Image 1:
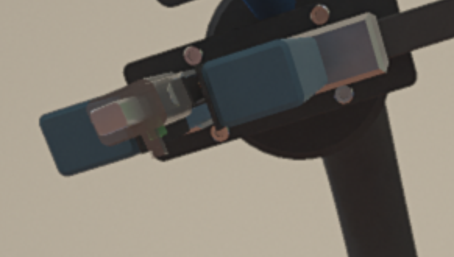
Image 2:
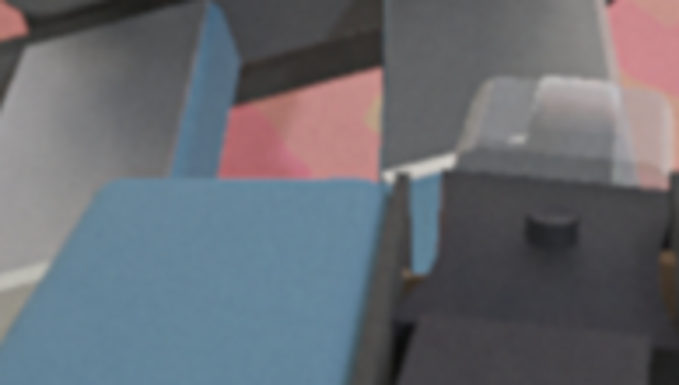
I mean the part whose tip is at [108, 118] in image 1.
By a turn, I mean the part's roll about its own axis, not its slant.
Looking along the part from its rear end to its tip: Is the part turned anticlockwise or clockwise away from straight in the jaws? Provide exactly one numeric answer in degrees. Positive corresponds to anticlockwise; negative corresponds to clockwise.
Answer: -4.2
